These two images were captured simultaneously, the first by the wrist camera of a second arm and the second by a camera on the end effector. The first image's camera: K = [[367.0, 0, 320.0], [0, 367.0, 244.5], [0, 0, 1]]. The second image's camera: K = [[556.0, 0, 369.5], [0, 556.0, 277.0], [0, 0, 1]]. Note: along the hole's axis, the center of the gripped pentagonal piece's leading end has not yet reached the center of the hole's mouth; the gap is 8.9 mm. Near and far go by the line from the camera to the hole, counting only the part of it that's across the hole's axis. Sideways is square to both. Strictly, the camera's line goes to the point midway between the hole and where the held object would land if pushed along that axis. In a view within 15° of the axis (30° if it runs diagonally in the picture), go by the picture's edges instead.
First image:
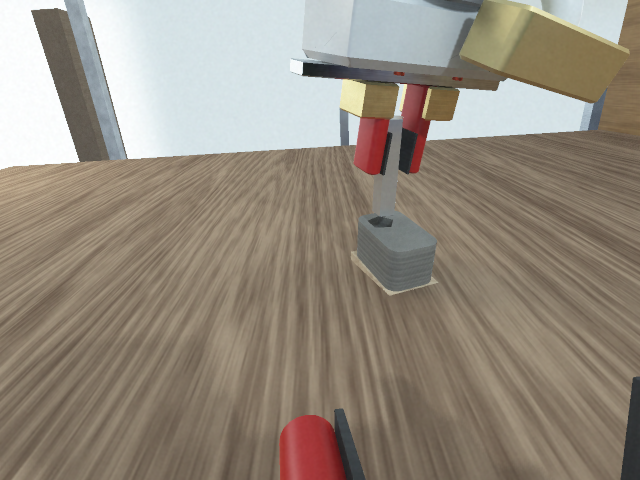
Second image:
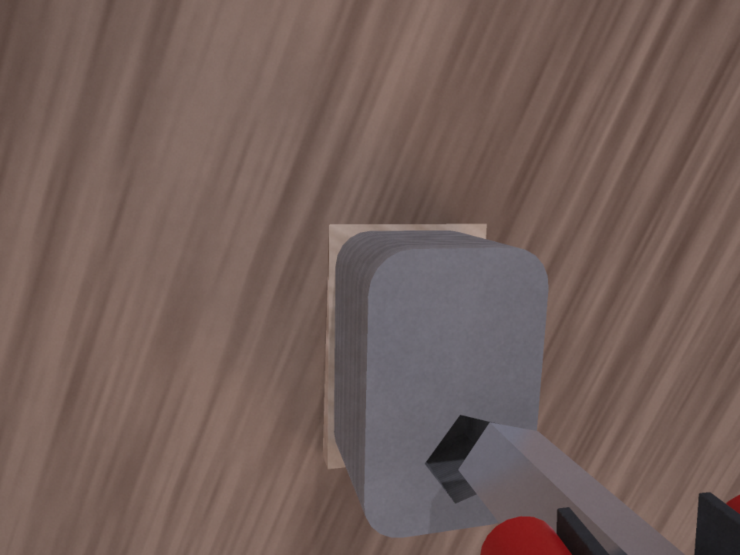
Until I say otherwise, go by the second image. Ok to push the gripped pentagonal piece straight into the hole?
No. Turn the gripped pentagonal piece 2.8° clockwise, as seen from its back end. Shift the gripped pentagonal piece 3 mm left and 3 mm away from the camera. Then push it straight in.
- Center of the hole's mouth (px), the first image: (381, 222)
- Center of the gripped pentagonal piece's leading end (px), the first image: (384, 212)
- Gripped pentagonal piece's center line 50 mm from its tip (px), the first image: (390, 128)
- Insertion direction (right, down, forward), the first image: [0.02, 0.86, 0.50]
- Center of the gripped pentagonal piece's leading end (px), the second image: (501, 461)
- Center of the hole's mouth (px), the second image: (472, 458)
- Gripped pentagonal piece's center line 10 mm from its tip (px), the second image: (535, 497)
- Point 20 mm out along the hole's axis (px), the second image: (532, 529)
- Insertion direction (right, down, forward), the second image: [-0.25, -0.18, 0.95]
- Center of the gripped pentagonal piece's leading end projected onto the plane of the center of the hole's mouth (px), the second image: (477, 435)
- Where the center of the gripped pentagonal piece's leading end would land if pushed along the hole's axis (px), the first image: (383, 225)
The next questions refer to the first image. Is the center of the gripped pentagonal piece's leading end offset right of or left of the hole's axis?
Right
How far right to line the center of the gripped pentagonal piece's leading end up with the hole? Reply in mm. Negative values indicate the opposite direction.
-2
